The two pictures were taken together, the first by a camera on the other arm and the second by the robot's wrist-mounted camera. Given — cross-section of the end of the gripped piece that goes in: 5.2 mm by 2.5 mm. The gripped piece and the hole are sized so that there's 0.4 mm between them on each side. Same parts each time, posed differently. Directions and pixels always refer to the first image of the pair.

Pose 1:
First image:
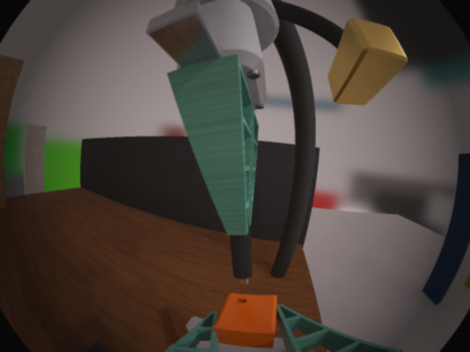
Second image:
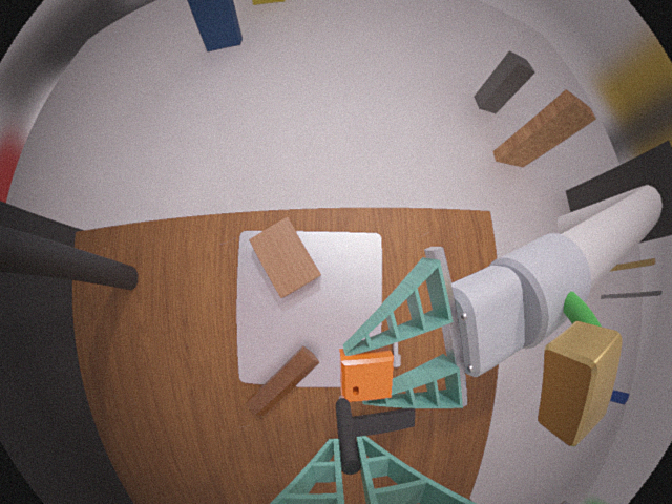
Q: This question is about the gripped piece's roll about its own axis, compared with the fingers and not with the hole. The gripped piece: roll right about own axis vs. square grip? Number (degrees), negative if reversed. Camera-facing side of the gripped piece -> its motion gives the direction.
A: 0
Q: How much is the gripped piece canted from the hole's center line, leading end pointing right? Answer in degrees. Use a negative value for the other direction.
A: 0
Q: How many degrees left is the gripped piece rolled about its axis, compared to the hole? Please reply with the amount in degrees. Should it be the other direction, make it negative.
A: -1
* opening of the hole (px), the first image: (240, 300)
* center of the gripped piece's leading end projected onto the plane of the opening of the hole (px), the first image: (244, 291)

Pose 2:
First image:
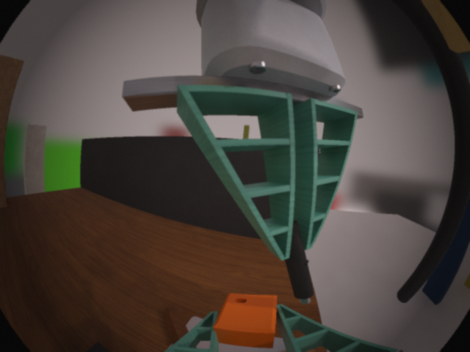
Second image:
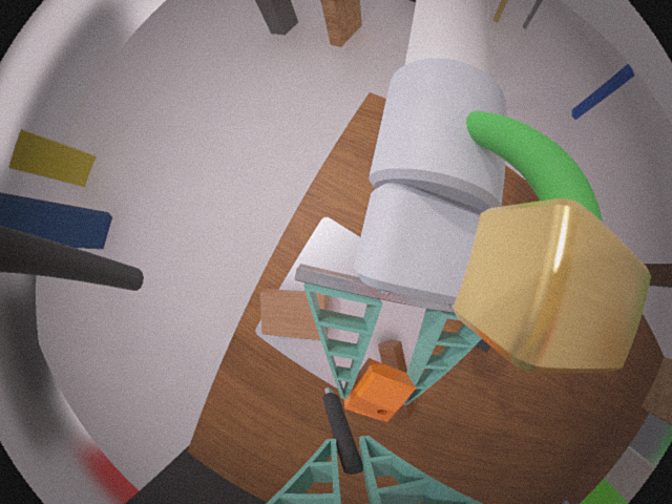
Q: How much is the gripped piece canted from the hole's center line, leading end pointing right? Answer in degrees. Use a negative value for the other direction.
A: 15
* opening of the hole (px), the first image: (240, 300)
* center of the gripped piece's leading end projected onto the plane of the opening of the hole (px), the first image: (305, 302)
